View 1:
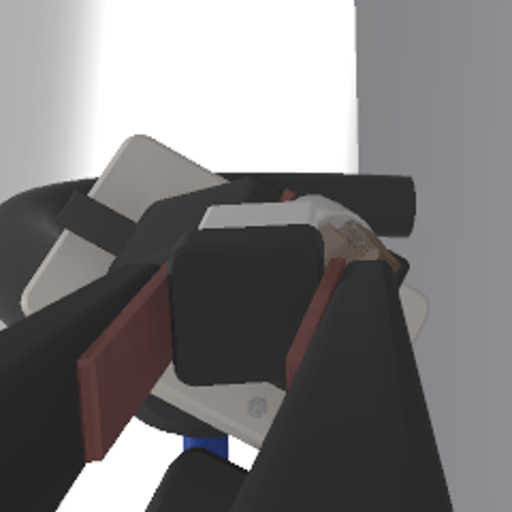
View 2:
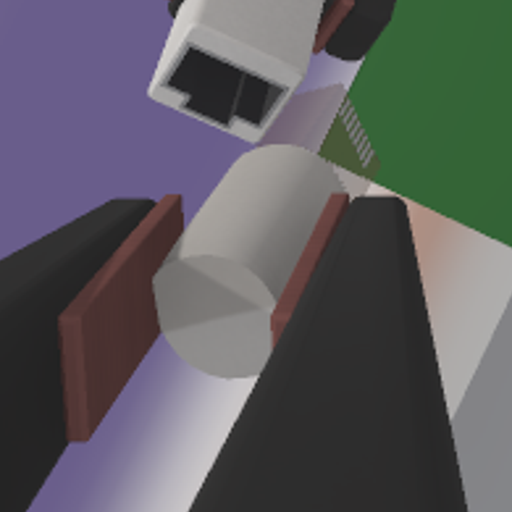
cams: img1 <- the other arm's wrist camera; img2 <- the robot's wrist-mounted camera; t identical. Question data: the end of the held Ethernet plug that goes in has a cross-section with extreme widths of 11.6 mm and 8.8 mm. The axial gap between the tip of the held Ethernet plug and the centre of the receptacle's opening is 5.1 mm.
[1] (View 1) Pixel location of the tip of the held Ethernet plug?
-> (359,276)
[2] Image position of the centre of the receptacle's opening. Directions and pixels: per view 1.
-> (264,252)
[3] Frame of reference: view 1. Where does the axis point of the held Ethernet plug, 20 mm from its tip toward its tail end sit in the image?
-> (327,251)
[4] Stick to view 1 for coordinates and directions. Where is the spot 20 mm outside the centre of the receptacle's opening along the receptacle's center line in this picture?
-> (275,213)
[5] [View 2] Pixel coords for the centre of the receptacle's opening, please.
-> (225,86)
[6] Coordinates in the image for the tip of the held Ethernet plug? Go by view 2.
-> (338,129)
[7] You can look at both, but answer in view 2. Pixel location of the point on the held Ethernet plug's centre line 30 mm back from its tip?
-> (239,285)
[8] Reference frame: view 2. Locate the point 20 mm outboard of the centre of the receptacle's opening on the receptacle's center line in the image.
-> (186,211)
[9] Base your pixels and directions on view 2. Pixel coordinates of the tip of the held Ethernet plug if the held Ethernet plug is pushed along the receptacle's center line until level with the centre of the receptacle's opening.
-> (344,100)
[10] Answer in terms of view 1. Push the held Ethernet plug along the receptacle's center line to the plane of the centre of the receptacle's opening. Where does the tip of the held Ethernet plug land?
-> (359,288)
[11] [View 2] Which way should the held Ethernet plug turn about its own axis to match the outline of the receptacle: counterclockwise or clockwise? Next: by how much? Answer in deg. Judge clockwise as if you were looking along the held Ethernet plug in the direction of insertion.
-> counterclockwise, 35°
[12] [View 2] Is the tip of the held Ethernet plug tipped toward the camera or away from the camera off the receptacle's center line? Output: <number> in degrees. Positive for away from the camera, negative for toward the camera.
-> +10
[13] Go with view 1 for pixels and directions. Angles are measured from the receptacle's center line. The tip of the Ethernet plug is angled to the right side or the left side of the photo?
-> It is angled to the right side.
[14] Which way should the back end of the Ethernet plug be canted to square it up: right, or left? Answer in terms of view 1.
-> It should be canted right.
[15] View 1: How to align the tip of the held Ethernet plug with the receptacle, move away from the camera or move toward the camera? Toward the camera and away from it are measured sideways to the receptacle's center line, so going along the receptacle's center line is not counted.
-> toward
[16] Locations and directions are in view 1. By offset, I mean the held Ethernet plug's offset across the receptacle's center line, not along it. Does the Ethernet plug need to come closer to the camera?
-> Yes.
